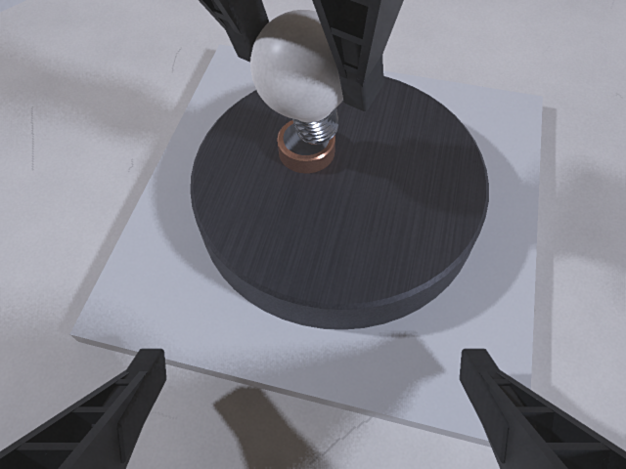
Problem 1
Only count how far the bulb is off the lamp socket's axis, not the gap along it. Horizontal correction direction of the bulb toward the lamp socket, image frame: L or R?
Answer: L

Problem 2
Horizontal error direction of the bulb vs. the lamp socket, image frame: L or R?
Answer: R

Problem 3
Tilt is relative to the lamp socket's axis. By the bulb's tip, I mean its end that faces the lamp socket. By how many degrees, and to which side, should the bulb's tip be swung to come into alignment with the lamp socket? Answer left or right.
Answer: 6.8 degrees, left

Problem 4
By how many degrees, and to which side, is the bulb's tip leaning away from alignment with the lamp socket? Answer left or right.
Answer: 6.8 degrees, right

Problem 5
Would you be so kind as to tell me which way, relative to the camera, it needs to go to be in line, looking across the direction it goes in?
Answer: Away from the camera

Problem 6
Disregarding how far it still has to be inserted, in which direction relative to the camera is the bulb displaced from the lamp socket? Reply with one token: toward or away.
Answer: toward

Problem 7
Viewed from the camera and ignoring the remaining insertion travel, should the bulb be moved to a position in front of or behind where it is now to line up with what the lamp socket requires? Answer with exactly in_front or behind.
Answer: behind

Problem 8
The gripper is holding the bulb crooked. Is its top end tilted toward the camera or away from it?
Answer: toward

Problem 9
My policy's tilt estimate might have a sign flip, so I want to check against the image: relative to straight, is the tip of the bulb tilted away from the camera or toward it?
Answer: The tip is tilted away from the camera.

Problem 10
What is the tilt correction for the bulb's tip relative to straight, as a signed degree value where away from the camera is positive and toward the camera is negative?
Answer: -12.4°
